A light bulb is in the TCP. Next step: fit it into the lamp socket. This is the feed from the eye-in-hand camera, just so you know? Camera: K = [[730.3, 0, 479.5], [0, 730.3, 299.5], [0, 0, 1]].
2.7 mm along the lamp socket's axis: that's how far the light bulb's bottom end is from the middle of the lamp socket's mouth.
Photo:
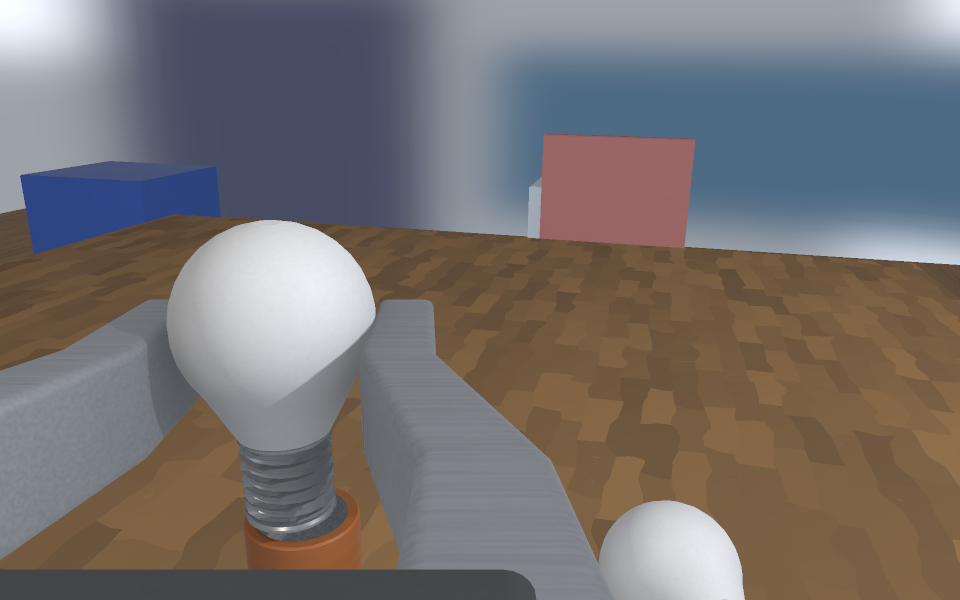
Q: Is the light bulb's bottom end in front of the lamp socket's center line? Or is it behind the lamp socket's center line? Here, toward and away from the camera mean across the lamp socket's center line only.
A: in front

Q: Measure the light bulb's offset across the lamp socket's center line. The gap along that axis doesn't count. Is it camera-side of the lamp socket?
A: Yes.

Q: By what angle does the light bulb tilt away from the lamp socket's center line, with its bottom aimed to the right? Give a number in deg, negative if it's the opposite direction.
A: 1

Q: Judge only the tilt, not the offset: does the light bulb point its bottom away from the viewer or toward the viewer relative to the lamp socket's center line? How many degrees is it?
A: 0°
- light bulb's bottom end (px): (291, 509)
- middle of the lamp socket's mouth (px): (302, 513)
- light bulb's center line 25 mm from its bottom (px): (281, 387)
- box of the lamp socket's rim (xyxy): [255, 489, 348, 541]
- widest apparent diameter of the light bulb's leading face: 85 px
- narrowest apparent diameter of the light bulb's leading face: 44 px
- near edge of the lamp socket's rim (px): (304, 540)
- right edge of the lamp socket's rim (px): (348, 507)
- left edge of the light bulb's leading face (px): (249, 515)
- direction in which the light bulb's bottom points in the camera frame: [0.00, 0.95, 0.30]
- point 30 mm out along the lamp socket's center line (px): (292, 370)
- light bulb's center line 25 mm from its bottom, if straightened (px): (282, 387)
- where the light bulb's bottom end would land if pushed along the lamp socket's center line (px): (292, 521)
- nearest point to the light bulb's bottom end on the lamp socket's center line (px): (301, 501)
